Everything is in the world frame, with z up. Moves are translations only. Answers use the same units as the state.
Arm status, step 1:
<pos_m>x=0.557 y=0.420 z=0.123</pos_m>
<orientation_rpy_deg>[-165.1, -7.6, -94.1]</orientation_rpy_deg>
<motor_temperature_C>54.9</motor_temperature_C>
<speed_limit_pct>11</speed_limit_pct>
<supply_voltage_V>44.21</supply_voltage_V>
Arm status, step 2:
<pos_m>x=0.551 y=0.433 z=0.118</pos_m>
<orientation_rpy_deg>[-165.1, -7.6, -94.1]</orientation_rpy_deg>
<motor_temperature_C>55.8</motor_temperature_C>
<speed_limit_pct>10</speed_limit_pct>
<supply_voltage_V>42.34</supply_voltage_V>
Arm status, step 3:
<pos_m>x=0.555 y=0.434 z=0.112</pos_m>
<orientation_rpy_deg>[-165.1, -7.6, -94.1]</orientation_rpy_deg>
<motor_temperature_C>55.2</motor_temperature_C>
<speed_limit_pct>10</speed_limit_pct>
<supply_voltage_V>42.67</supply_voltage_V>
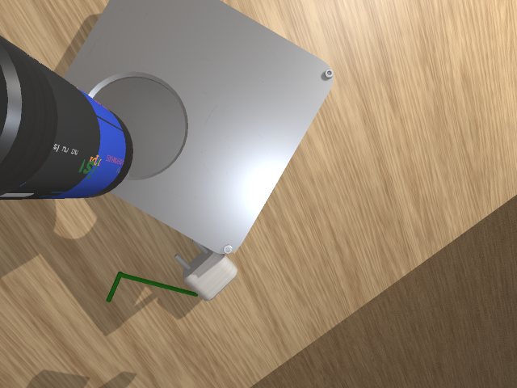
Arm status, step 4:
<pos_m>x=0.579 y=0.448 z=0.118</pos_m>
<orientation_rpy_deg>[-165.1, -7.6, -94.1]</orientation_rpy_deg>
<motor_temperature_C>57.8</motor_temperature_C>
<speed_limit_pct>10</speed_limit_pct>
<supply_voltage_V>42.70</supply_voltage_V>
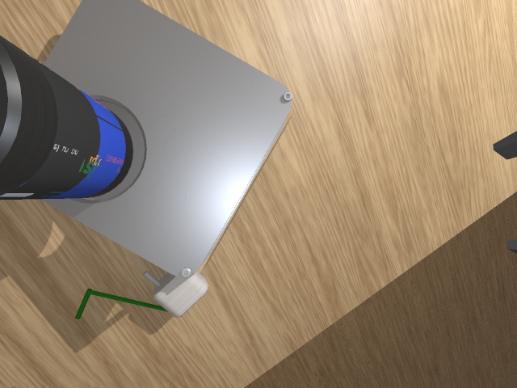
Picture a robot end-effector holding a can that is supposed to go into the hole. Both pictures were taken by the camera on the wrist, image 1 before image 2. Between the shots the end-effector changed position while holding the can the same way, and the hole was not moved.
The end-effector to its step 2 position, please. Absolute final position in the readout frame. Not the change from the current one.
x=0.551 y=0.433 z=0.118
